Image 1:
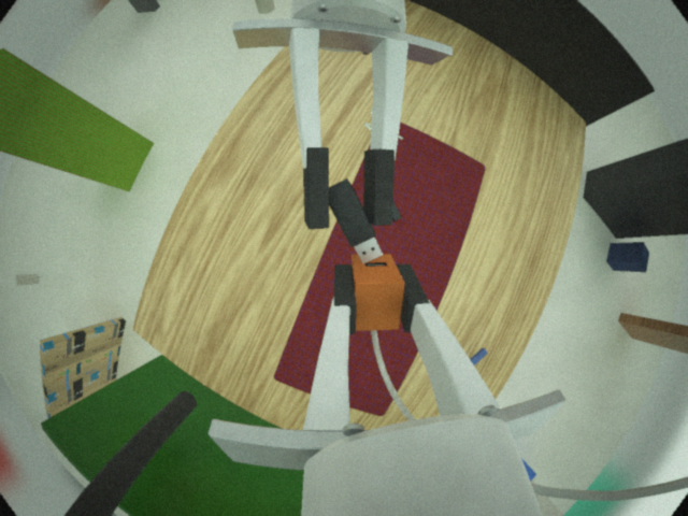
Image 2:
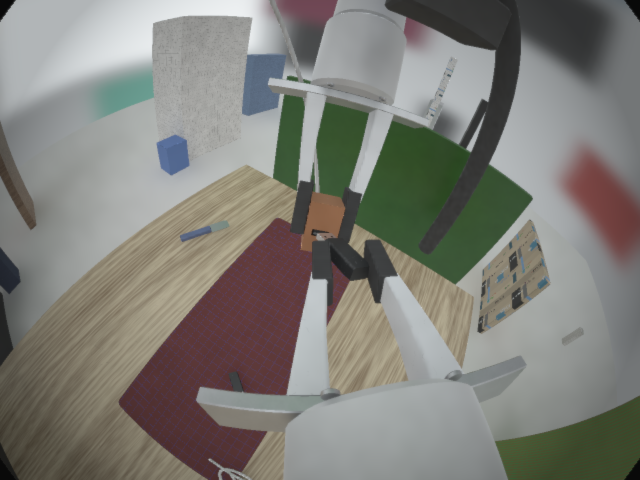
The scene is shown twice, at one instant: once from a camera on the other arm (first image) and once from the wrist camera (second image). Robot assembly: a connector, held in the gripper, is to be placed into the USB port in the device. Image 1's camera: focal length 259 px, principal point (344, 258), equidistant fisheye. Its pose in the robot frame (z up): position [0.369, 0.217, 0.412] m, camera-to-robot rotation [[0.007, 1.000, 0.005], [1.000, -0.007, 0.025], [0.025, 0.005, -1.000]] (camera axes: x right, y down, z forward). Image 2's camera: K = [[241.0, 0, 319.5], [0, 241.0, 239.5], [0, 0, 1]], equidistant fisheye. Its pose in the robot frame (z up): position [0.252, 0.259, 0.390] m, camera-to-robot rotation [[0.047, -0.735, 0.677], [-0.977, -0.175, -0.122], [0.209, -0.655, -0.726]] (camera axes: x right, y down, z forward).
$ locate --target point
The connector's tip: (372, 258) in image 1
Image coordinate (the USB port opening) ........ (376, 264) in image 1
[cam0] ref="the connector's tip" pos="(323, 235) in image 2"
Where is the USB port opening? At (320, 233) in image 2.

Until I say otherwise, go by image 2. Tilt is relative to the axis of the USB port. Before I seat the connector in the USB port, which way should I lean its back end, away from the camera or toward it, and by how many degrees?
Toward the camera, by 12 degrees.

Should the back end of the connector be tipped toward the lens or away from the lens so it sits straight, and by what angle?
Toward the lens, 12°

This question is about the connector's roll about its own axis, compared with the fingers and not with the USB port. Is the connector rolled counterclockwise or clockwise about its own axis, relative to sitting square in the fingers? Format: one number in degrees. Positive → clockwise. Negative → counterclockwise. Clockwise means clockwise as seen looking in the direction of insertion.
+17

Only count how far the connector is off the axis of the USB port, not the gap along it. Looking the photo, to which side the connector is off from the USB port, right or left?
Right

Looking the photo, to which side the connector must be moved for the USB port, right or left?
Left

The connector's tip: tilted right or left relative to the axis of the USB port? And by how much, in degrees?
24° left

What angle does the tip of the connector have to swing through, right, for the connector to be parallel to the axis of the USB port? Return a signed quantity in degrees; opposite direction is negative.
+24
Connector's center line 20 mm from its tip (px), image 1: (356, 226)
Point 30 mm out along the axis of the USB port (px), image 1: (378, 212)
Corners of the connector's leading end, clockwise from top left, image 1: (362, 261), (381, 252), (382, 255), (363, 264)
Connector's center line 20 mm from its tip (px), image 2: (338, 250)
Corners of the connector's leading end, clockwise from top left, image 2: (317, 232), (331, 232), (329, 238), (315, 238)
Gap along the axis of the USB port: 4.1 mm
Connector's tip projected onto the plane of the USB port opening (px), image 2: (323, 233)
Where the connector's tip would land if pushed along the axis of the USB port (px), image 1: (372, 265)
